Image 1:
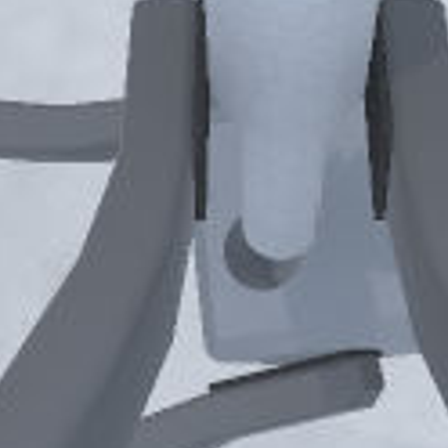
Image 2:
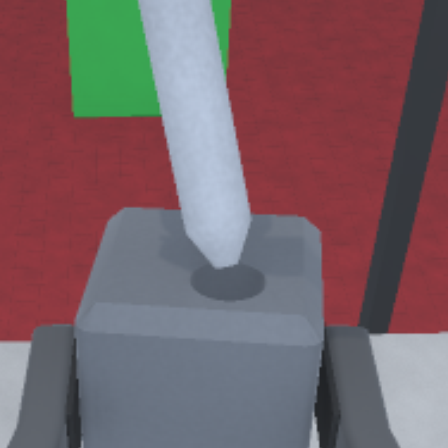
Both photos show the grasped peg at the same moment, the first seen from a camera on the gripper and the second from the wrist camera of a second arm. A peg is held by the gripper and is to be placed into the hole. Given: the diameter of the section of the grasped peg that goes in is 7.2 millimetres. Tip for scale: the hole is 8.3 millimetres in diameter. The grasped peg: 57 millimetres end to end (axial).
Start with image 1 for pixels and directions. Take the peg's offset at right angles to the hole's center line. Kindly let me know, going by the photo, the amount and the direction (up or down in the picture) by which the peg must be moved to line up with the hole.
Down, 1 mm
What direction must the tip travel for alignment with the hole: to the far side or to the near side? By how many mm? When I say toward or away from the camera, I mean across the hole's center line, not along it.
far side, 2 mm
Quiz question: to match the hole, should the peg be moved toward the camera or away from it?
Away from it
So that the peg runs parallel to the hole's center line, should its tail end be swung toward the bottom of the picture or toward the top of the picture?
down
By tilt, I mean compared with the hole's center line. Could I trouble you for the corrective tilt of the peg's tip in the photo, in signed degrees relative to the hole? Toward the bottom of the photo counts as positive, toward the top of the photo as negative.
-22°
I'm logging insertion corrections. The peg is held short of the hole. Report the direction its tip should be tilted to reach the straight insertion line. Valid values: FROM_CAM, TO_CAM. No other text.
TO_CAM
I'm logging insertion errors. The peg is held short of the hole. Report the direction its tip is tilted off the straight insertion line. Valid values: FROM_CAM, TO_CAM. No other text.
FROM_CAM
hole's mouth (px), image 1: [262, 249]
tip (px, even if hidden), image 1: [279, 242]
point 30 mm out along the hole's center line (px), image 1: [138, 217]
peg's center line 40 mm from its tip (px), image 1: [289, 32]
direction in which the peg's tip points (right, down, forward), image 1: [0.01, 0.44, 0.90]
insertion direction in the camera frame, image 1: [0.36, 0.14, 0.92]
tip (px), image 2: [226, 265]
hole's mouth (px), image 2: [228, 280]
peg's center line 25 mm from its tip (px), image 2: [179, 26]
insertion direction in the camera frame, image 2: [0.00, 0.78, 0.63]
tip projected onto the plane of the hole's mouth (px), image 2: [226, 271]
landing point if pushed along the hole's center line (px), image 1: [281, 243]
